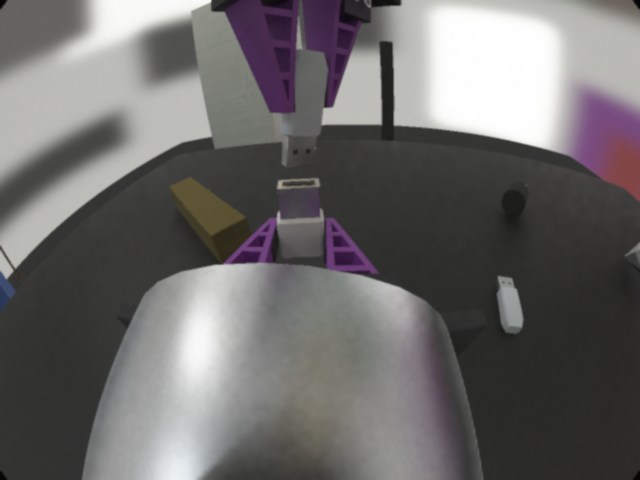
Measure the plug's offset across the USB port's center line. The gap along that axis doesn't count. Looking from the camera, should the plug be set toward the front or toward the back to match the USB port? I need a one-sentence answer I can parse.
It should be set toward the front.
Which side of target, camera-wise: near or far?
Far.
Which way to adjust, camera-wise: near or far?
Near.
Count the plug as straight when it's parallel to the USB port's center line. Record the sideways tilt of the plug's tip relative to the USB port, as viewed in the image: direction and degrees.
Left, 6°
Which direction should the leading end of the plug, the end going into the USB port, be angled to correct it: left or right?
right
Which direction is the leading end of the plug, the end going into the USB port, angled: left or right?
left
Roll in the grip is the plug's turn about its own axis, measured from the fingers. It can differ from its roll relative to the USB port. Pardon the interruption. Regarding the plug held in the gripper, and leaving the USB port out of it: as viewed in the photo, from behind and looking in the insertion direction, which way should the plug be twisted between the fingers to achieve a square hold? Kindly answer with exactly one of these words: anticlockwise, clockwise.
anticlockwise
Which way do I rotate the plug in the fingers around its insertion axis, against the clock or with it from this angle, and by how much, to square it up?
Against the clock, 17°
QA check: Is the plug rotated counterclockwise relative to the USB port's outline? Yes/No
Yes
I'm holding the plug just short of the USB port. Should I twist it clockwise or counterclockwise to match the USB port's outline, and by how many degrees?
Clockwise, 27 degrees.
